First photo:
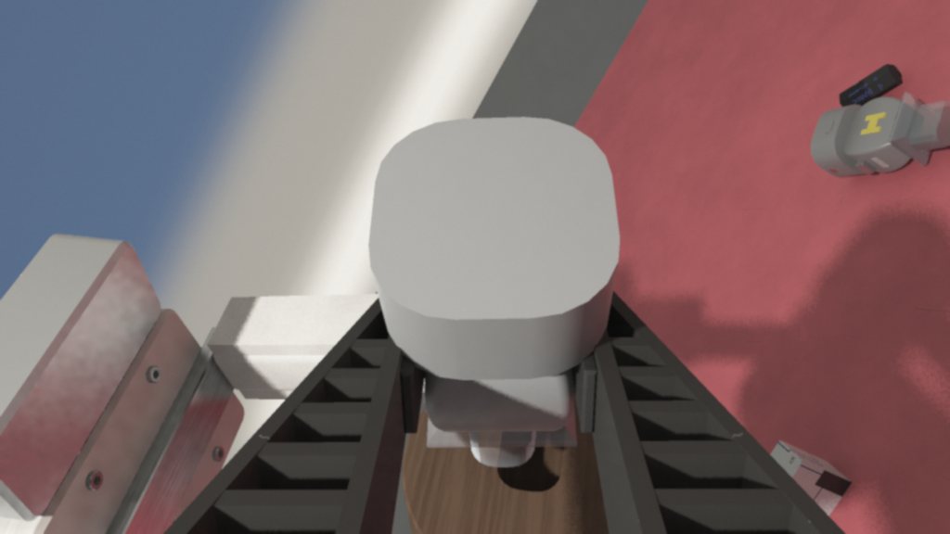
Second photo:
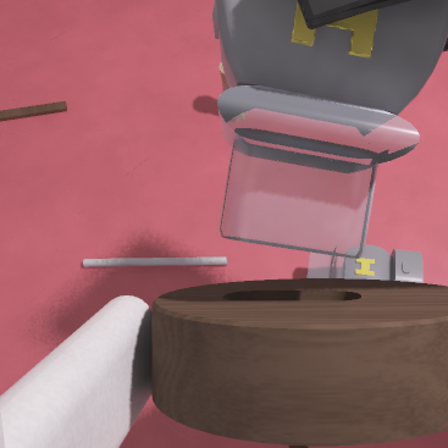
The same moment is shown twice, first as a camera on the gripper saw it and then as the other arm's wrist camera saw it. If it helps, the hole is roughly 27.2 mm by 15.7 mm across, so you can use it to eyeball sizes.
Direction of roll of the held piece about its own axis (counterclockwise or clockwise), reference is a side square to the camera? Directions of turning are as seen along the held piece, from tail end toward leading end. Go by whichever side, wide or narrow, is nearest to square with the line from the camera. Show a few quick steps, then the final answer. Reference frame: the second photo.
Across its leading end, its midline runs from (221, 236) to (356, 257)
Square to the camera, that would run from (222, 236) to (358, 257)
So it's rolled about 6° counterclockwise
Answer: Counterclockwise
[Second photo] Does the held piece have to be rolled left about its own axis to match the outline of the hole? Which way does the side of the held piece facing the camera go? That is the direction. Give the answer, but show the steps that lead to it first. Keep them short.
Across its leading end, its midline runs from (221, 236) to (356, 257)
Matched to the hole, that would run from (222, 236) to (358, 257)
So it's rolled about 9° right
Answer: Yes
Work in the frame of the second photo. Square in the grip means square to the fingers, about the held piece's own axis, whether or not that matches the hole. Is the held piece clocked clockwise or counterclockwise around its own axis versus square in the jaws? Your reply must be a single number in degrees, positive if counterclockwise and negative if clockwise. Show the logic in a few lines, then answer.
Across its leading end, its midline runs from (221, 236) to (356, 257)
Square in the fingers, that would run from (221, 236) to (356, 257)
So it's rolled about 0°
Answer: 0
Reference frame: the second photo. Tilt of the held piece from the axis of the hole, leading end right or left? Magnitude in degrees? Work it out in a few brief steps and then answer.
Leading end at (290, 247)
30 mm back along its center line: (316, 87)
If it were straight, that would be at (290, 84)
The difference has a component of 25.7 px right
At about 5.4 px/mm, that's 25.7 / 5.4 = 4.8 mm
Its tail end leans asin(4.8 / 30) = 9° that way, so its leading end points left
Answer: Left, 9°
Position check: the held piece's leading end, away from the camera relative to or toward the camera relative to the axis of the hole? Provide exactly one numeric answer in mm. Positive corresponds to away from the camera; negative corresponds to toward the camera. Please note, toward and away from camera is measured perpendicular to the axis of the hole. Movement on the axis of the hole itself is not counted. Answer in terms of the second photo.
-7.6
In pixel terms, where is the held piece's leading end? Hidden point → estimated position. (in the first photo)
(502, 415)
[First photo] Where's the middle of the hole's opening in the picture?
(532, 441)
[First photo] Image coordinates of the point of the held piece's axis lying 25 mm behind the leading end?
(500, 367)
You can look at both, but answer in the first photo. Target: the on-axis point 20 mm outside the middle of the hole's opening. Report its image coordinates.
(534, 395)
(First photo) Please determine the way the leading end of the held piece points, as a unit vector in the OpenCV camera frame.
[0.05, 0.57, 0.82]
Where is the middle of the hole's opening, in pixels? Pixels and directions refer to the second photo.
(292, 295)
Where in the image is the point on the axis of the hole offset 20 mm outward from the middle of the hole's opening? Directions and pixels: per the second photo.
(292, 195)
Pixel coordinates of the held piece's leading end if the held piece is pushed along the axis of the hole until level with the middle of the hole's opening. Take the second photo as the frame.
(290, 300)
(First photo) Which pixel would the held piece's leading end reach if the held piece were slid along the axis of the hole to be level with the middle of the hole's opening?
(502, 437)
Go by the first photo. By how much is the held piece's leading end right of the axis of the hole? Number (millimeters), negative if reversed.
-7.6
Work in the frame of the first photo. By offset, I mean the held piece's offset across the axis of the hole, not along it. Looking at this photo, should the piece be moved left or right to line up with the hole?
It should be moved right.
